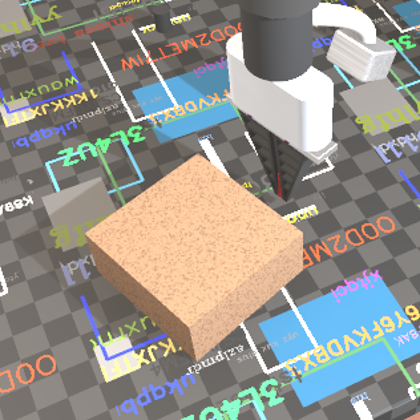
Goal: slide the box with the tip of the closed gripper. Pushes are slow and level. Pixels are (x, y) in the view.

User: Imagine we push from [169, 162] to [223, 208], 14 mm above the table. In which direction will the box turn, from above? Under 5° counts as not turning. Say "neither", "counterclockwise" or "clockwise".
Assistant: clockwise
